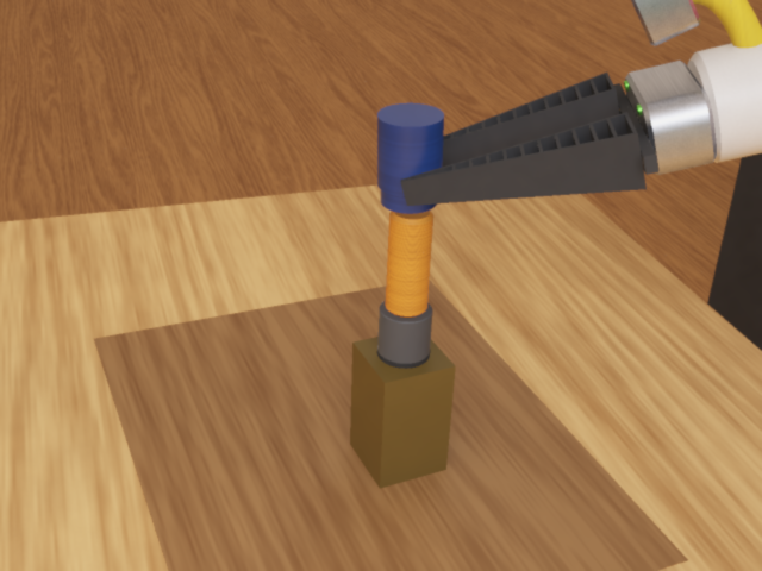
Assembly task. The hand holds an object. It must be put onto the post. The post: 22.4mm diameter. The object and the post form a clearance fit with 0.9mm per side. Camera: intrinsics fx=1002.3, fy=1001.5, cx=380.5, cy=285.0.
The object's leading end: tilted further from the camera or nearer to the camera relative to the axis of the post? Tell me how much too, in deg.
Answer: 0°
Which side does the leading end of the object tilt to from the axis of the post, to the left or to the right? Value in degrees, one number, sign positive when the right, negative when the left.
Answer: +2
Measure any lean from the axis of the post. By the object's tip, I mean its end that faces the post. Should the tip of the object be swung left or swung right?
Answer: It should be swung left.
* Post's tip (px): (411, 211)
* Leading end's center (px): (409, 201)
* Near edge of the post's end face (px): (411, 219)
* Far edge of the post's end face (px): (412, 203)
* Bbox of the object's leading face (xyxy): [380, 189, 437, 214]
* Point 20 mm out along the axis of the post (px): (413, 174)
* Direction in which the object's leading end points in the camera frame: [0.00, 0.86, 0.50]
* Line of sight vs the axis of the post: 64°
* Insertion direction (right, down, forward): [-0.04, 0.87, 0.50]
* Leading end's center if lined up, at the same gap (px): (412, 199)
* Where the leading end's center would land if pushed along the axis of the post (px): (408, 213)
